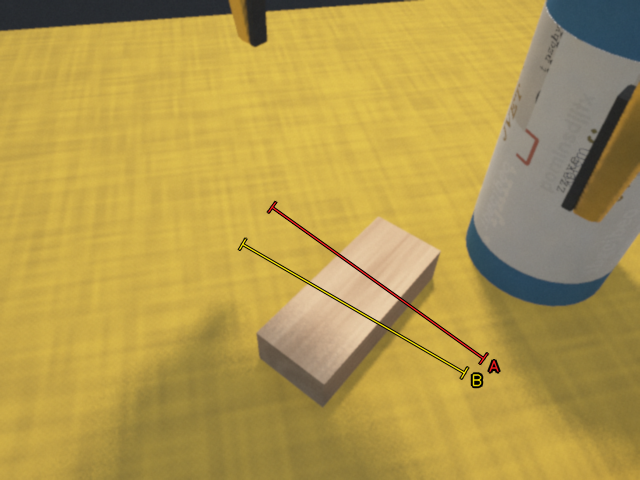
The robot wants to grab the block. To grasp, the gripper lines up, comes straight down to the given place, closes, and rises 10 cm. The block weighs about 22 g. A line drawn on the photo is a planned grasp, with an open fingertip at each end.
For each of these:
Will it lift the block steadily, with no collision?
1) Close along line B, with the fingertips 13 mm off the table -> Yes.
